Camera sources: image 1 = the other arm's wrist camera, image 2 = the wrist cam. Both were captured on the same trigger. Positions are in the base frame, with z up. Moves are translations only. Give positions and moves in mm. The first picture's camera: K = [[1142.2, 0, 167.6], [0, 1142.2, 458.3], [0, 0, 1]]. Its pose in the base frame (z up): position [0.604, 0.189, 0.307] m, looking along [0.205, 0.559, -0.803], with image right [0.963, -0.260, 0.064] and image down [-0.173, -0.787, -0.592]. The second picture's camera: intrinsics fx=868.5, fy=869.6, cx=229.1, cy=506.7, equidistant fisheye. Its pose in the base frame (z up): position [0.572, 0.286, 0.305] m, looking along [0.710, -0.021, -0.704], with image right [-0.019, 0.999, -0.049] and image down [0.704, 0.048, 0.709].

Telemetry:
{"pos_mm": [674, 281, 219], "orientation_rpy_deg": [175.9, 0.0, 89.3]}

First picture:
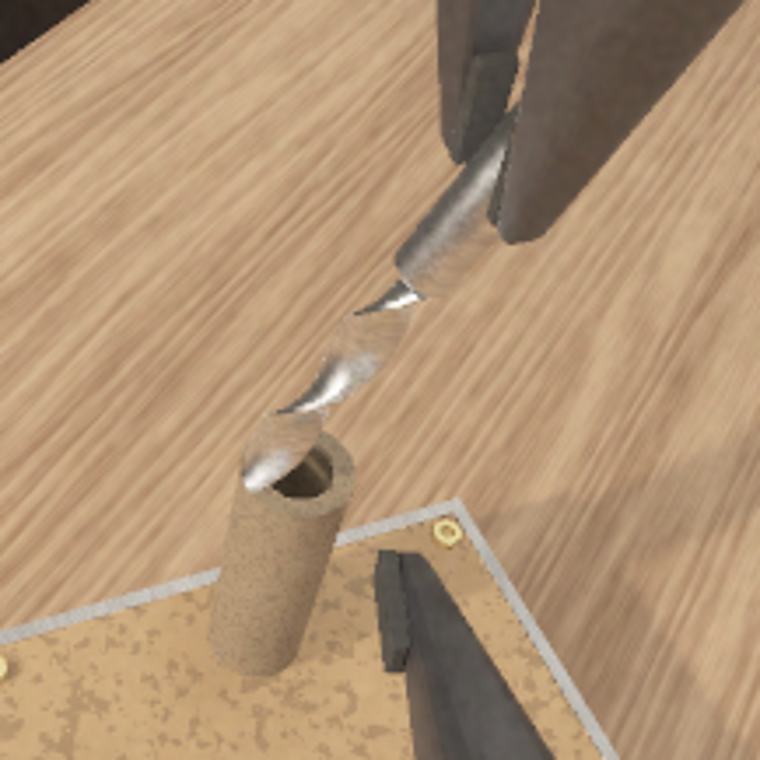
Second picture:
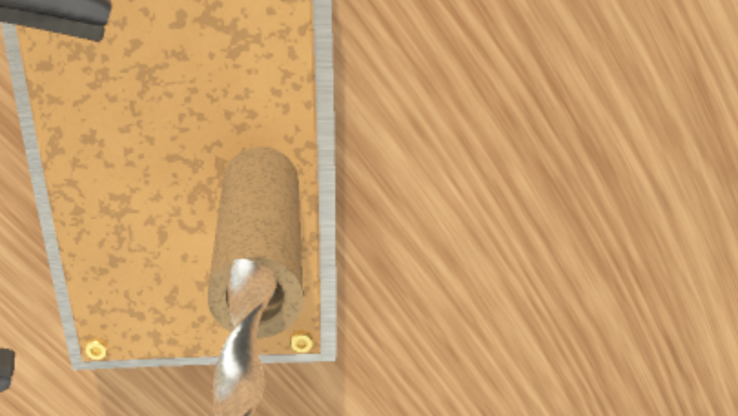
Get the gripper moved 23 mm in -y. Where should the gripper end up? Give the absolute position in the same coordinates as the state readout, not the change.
[674, 258, 219]
